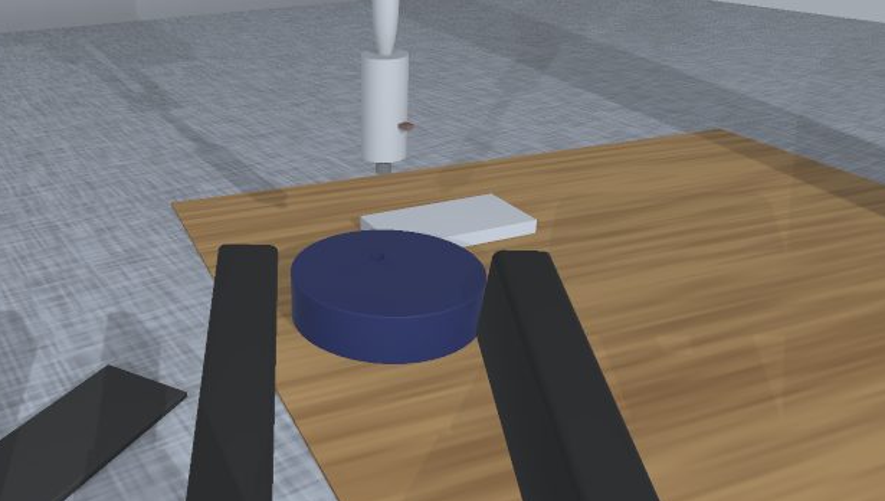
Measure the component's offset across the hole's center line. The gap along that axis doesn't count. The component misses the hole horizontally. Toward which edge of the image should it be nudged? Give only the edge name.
left

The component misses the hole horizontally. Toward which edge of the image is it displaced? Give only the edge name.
right

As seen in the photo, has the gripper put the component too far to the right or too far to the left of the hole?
It has put it too far to the right.

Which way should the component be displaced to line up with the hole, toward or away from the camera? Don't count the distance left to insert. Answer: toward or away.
toward

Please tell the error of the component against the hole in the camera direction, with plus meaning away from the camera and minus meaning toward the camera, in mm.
+7 mm

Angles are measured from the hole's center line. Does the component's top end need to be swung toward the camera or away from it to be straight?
The top end needs to be swung away from the camera.

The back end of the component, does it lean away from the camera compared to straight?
No

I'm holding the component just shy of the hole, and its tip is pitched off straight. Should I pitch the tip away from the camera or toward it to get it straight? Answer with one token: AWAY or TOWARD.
TOWARD
